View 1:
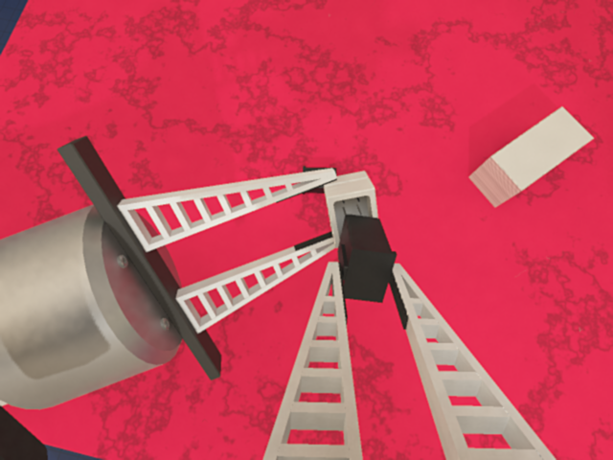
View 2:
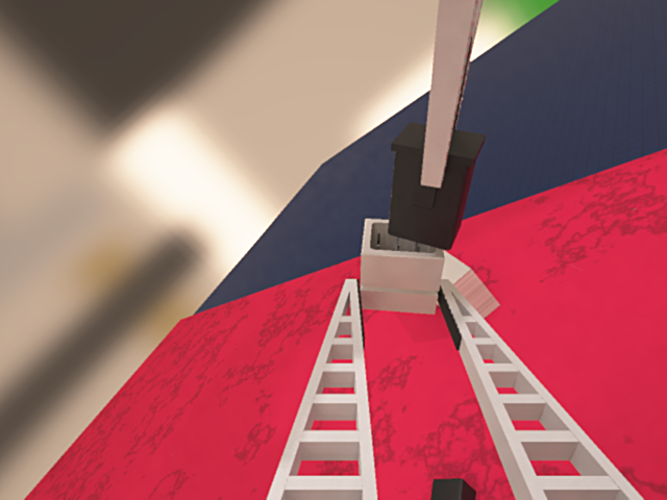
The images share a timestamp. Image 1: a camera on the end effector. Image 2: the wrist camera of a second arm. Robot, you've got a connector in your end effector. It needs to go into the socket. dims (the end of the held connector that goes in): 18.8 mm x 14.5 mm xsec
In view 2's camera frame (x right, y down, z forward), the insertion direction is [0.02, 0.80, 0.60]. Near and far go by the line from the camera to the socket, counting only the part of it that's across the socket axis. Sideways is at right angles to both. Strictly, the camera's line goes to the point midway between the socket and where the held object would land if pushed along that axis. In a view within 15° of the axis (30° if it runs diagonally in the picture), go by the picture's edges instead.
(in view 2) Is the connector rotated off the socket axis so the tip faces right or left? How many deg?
left, 1 deg

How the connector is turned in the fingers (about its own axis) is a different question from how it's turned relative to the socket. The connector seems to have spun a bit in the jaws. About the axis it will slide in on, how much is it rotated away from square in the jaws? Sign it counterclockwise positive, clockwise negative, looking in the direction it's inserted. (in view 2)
-7°

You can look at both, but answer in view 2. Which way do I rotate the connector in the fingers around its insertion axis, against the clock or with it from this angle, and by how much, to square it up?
Against the clock, 7°

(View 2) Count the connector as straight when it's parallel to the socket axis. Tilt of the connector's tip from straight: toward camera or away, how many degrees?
Away, 3°

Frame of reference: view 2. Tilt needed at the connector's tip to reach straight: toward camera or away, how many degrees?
Toward, 3°

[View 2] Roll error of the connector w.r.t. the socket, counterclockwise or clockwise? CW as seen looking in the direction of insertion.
clockwise

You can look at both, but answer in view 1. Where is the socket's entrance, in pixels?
(354,219)

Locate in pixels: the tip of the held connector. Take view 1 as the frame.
(358,236)

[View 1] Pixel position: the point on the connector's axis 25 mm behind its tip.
(366,271)

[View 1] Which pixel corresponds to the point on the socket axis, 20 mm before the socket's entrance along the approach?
(362,243)

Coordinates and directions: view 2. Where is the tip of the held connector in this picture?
(424,229)

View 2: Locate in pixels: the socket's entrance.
(402,236)

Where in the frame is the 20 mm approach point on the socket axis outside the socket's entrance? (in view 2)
(408,176)

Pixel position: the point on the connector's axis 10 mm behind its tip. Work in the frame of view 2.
(429,201)

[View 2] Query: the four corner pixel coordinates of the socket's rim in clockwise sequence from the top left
(371,222), (432,225), (436,253), (369,249)

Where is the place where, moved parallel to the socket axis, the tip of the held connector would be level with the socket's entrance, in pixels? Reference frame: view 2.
(423,237)

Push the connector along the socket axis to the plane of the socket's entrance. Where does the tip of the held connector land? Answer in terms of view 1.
(357,233)

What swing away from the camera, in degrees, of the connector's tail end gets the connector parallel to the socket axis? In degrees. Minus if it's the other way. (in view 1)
0

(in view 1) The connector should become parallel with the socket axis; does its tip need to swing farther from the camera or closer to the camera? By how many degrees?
0 deg
